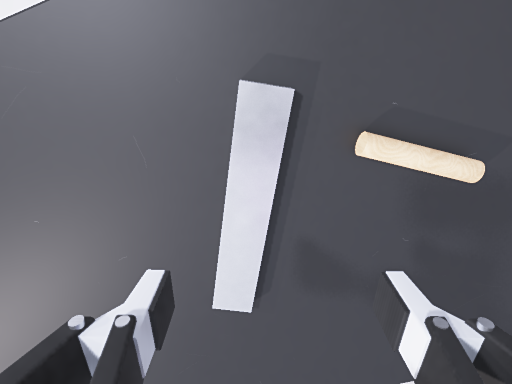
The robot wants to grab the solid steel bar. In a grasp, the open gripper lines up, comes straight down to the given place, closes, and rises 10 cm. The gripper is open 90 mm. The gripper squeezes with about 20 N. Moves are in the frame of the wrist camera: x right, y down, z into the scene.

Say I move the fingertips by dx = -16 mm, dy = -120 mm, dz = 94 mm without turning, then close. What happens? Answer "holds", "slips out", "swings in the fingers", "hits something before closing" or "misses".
swings in the fingers

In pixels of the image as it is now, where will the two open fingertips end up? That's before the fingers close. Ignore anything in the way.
(188, 92) and (304, 93)

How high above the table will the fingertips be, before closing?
7 mm

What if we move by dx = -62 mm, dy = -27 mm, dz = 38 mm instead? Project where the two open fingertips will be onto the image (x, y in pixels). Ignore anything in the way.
(84, 218) and (240, 220)

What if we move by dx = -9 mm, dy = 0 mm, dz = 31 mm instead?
(173, 269) and (336, 270)

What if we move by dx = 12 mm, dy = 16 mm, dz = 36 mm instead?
(213, 294) and (370, 295)

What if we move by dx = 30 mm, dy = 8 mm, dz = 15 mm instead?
(243, 294) and (423, 295)

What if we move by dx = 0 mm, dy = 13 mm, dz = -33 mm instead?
(143, 364) and (417, 365)

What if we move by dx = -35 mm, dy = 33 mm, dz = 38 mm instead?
(132, 323) and (288, 324)

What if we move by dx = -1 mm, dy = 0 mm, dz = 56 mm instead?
(197, 258) and (337, 259)

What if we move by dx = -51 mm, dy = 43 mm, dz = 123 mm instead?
(155, 289) and (258, 290)
